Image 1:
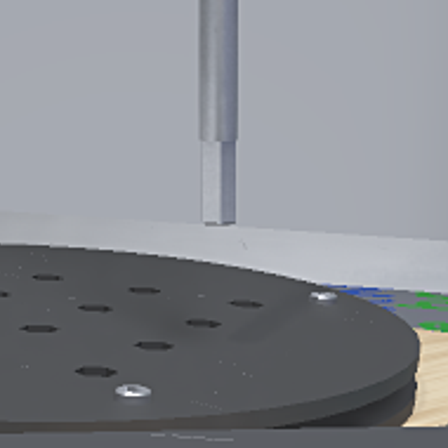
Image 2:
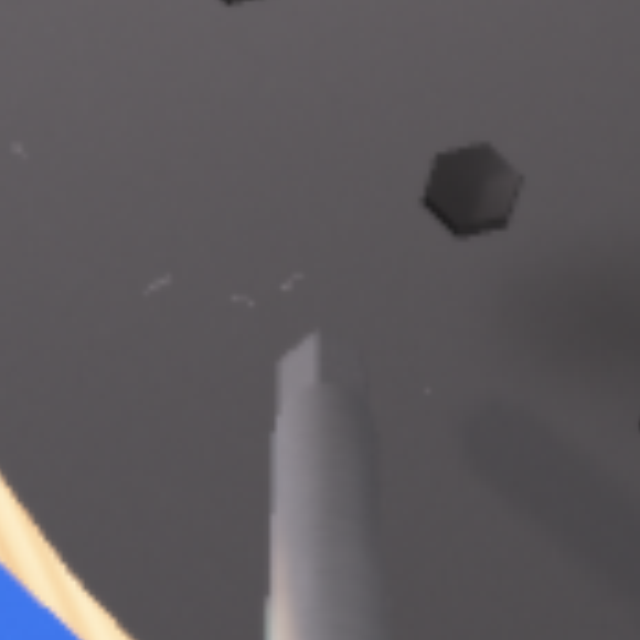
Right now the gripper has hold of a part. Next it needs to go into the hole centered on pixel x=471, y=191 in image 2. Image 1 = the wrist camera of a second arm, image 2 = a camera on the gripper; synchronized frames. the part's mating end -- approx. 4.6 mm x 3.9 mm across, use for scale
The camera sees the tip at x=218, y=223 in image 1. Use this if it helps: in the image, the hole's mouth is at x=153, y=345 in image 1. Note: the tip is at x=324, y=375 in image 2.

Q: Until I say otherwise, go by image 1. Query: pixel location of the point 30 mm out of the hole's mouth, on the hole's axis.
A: x=166, y=106
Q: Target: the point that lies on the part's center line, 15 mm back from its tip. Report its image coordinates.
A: x=218, y=97
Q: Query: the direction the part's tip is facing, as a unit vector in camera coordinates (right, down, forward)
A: [0.01, 0.98, 0.22]
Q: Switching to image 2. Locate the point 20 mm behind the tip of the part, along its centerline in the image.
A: x=326, y=497
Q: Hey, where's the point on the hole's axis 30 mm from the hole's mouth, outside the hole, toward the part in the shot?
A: x=481, y=371
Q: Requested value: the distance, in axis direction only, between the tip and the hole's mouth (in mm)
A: 17
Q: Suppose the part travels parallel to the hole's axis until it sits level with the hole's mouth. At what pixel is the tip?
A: x=332, y=275
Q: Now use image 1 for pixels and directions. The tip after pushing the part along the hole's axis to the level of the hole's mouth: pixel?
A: x=210, y=357
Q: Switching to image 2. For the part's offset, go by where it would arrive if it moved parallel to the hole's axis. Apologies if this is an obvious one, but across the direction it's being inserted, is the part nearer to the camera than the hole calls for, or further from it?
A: further
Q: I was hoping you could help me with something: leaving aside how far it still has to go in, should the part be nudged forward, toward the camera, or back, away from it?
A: forward
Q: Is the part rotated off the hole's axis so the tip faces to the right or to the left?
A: Left
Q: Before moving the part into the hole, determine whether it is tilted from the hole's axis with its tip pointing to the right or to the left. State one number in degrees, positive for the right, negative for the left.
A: -2
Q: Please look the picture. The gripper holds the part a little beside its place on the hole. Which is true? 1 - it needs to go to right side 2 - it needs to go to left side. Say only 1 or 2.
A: 1
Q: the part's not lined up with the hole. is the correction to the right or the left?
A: to the right
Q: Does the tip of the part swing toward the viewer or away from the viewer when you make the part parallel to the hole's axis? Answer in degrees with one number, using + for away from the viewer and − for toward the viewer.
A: -3
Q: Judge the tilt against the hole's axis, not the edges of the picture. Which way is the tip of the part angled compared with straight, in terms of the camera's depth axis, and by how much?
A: Away from the camera, 3°
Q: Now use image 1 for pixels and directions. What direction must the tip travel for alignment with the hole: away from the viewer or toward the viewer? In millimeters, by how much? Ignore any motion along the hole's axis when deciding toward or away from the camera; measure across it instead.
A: 5 mm away
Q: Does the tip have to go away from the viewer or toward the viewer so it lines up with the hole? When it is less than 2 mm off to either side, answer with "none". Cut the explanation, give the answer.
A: Away
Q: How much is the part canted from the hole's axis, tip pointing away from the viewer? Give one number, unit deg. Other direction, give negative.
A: 0
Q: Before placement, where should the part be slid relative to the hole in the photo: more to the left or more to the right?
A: It should be slid more to the left.
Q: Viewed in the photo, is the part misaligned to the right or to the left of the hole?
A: Right
